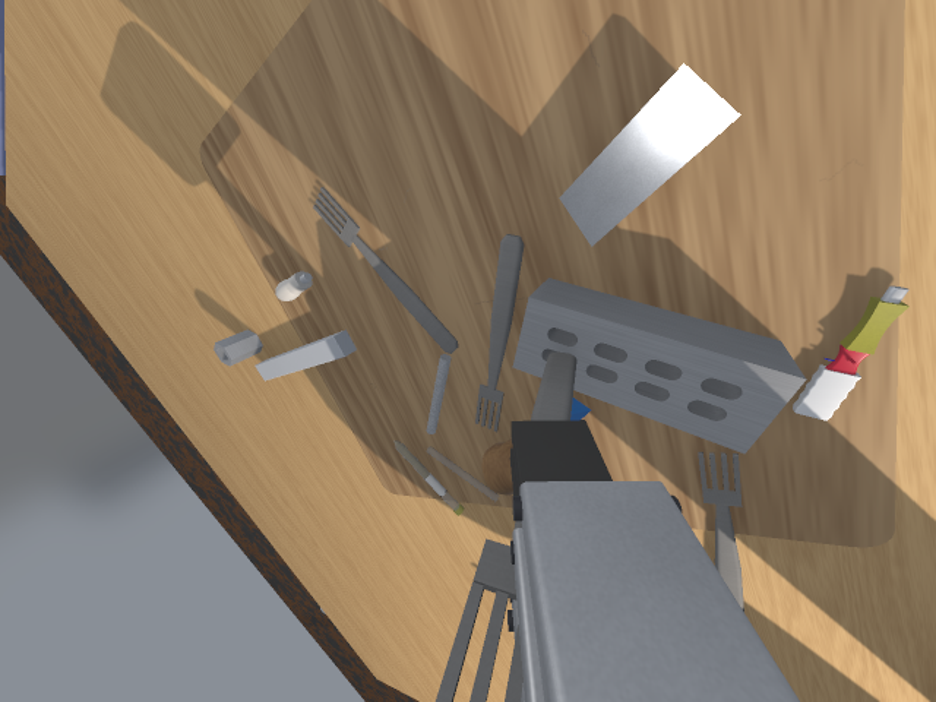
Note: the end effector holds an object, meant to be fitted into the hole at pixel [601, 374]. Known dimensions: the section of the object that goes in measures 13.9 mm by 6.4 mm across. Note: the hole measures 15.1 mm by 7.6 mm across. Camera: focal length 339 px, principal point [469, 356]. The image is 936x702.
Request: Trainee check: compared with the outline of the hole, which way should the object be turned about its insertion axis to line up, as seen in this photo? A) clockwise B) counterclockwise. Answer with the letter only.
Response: A
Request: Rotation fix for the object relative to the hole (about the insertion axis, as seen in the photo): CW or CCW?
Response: CW
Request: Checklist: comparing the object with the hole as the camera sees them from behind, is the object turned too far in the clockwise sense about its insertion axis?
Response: No
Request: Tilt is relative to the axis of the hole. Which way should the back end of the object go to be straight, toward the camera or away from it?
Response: Away from the camera, by 4°.
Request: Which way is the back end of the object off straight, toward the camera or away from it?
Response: Toward the camera, by 4°.
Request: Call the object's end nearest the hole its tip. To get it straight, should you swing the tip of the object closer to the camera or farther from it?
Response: closer
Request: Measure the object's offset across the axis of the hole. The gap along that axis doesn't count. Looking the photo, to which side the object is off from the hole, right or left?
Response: Left
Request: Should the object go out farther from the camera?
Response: Yes
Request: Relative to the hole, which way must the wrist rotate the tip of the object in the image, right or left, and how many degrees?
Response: Right, 8 degrees
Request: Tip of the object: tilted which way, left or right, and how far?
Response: 8° to the left
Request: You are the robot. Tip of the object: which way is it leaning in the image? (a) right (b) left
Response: b
